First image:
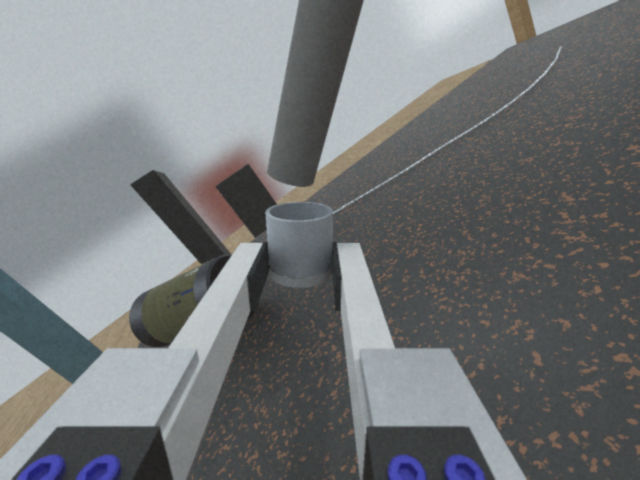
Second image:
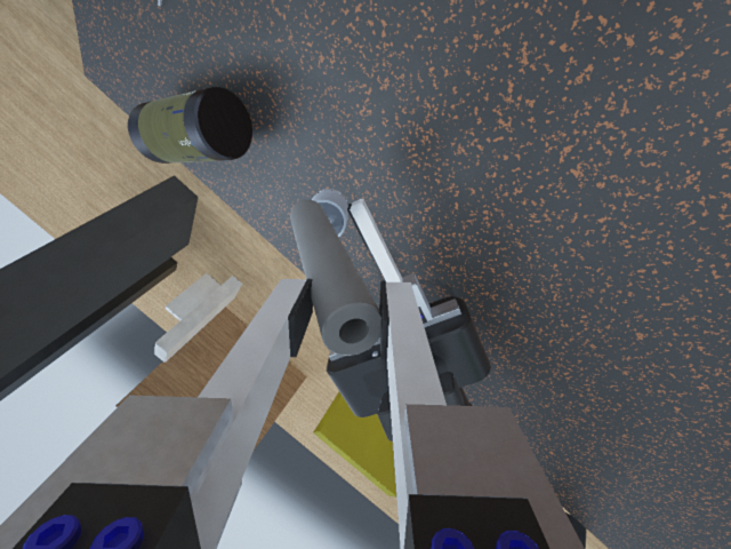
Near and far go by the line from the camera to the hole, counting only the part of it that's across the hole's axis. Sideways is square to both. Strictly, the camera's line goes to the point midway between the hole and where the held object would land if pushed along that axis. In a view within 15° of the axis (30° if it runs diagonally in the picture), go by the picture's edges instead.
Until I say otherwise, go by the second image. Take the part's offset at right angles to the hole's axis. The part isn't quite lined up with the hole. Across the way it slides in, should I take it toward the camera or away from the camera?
away

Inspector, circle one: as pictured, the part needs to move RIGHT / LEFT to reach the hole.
Right

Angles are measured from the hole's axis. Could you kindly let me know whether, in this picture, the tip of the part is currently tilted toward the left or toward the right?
The tip is tilted toward the left.

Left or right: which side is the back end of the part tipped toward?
Right
